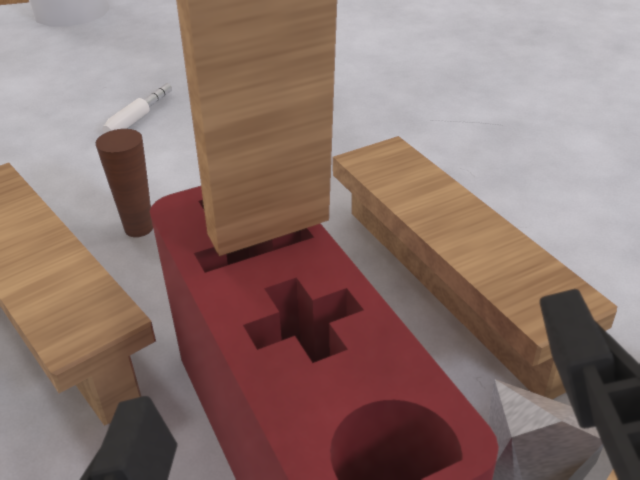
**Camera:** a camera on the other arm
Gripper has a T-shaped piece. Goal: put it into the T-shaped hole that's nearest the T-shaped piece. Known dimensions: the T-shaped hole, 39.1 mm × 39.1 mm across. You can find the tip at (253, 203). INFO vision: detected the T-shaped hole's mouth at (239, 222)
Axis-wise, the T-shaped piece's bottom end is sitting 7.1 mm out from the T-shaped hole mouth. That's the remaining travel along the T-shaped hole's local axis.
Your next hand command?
Tilt the T-shaped piece's top 7° away from the camera, pivoting on its tip. Shift the T-shaped piece 5 mm left and 1 mm toward the camera. Then slide it straight in.
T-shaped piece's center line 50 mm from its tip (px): (245, 78)
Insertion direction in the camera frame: [0.02, 0.78, 0.62]
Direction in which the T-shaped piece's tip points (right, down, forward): [-0.02, 0.70, 0.72]
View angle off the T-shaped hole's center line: 53°
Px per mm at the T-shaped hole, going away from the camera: 1.7
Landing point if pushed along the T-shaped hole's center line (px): (255, 220)
